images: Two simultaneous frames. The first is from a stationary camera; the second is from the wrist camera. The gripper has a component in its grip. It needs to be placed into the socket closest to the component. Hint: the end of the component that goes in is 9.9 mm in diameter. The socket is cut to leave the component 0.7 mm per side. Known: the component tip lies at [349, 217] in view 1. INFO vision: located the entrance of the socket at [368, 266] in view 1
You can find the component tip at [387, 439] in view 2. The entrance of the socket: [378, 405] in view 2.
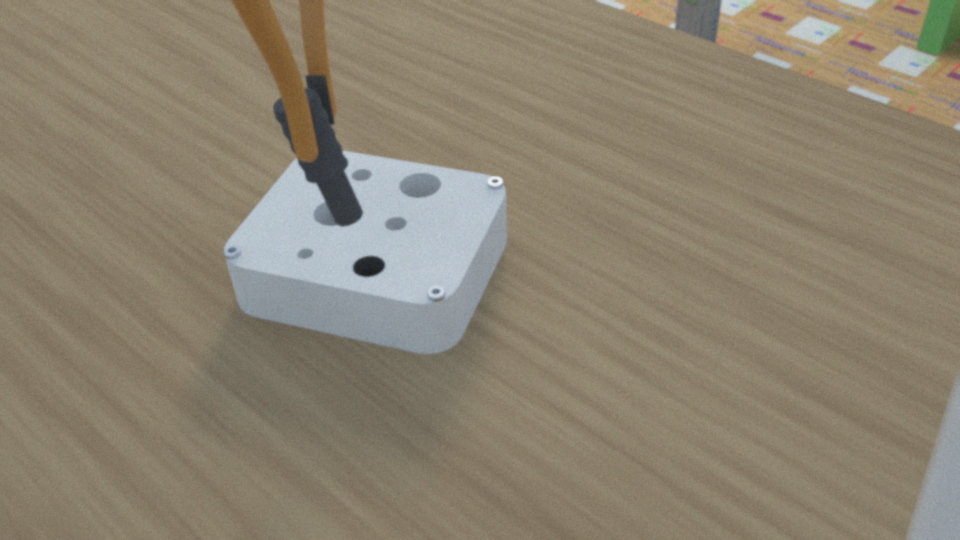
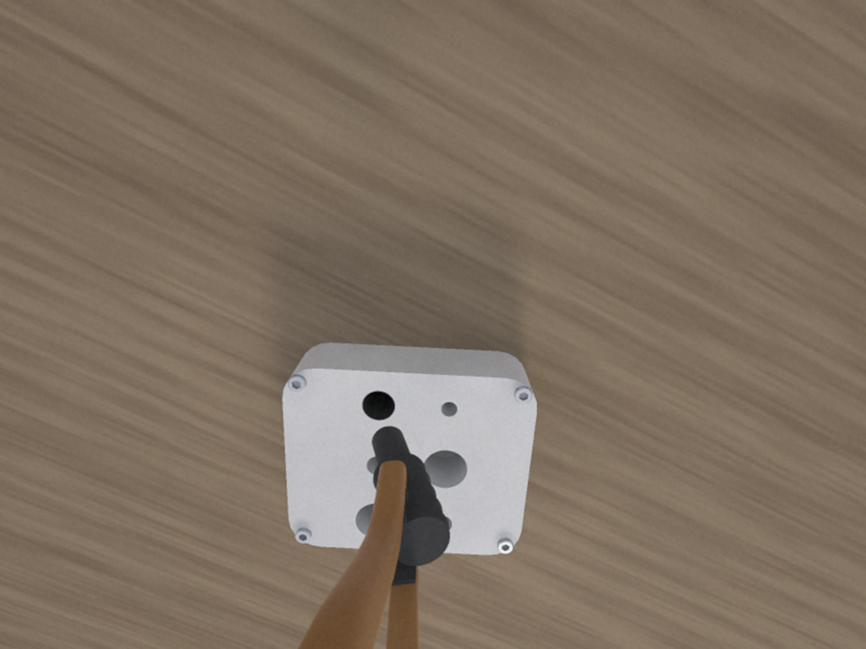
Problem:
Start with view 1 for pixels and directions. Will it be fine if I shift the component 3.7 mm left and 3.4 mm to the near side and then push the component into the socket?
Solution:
Not yet. That move goes the wrong way. Swing the component's tail end 14° right and 7° to the near side, pivoting on its tip. Shift the component 3.7 mm right and 3.4 mm to the near side. Then slide it straight in.
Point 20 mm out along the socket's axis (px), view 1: [361, 220]
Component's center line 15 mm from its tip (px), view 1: [332, 180]
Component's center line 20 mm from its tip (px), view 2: [400, 477]
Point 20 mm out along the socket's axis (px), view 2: [371, 437]
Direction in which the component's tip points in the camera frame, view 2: [-0.25, -0.31, 0.92]
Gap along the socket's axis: 19.0 mm
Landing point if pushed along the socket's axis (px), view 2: [393, 409]
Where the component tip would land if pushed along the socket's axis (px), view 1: [356, 261]
